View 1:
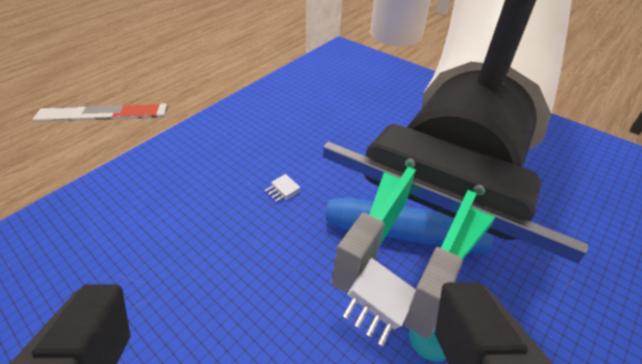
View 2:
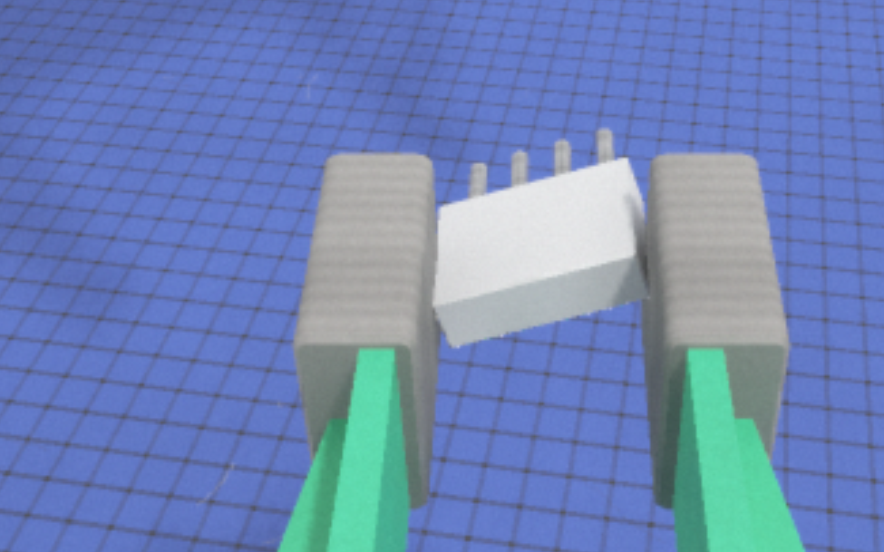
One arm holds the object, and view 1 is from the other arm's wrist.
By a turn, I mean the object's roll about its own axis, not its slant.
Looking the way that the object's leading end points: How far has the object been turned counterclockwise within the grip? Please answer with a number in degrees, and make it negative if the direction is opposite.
18

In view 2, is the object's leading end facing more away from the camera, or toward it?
Away

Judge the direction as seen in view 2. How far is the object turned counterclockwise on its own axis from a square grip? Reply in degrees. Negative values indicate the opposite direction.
18

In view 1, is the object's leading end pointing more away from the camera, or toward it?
Toward
